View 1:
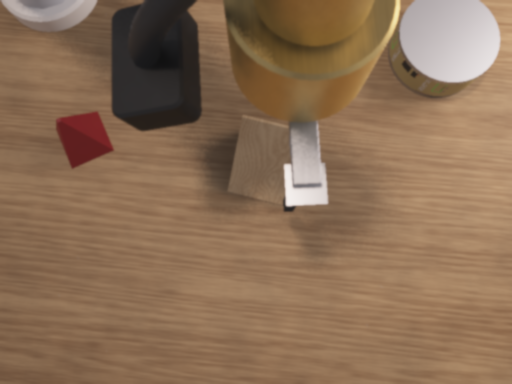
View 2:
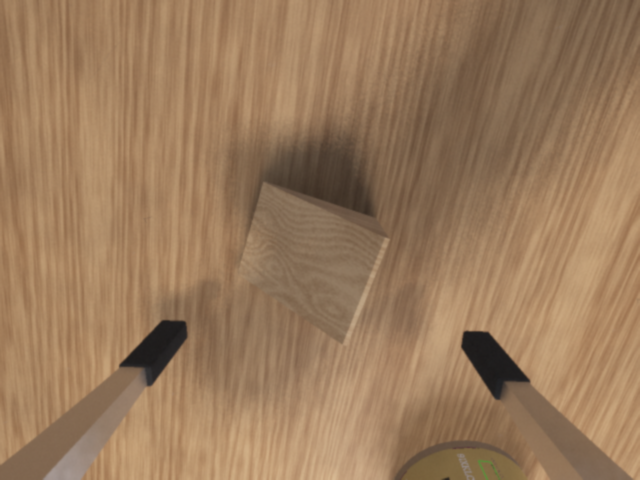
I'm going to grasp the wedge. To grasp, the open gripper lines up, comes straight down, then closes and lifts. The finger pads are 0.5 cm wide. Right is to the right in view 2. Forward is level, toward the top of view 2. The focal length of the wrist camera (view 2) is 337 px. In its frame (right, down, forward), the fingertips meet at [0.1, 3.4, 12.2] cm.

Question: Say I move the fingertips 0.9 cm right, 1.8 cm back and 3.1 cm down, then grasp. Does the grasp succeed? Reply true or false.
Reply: false

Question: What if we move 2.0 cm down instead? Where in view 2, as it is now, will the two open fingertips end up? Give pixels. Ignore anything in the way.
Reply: [206, 304] and [443, 313]

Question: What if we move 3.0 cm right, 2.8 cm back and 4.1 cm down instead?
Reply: [286, 337] and [485, 345]
